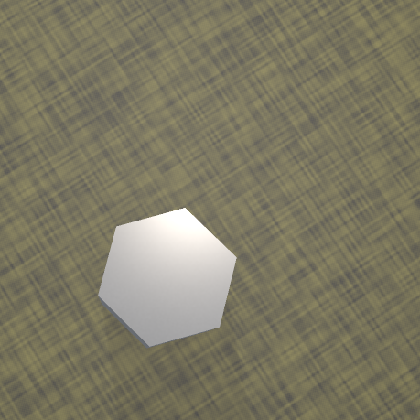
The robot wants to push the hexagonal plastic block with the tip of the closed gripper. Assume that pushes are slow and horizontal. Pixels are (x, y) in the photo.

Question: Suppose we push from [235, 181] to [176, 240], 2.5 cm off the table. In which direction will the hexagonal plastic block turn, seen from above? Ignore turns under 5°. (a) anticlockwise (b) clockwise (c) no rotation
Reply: a
